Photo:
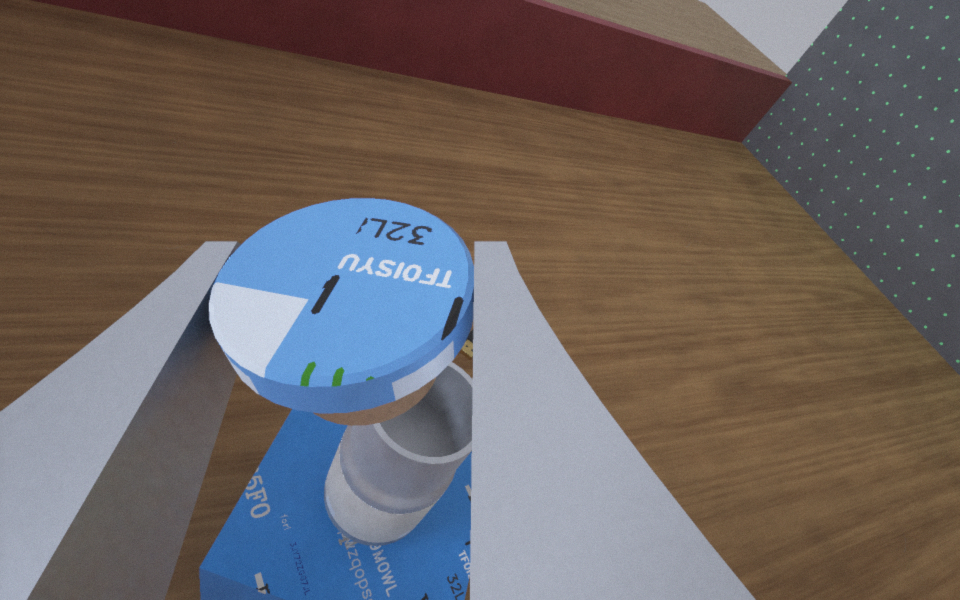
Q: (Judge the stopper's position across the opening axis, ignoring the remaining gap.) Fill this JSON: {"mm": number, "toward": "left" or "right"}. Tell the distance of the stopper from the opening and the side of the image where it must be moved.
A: {"mm": 17.2, "toward": "right"}
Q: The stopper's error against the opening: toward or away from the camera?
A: Toward
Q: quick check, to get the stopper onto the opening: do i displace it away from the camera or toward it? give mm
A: away from the camera, 22.9 mm
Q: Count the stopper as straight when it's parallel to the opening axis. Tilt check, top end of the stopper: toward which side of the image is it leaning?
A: Left
